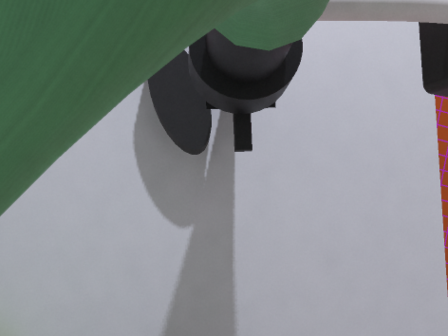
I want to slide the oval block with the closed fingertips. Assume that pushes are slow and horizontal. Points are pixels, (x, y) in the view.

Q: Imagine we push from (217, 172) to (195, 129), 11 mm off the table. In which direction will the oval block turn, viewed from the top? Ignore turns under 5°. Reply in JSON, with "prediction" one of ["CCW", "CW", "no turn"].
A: {"prediction": "no turn"}
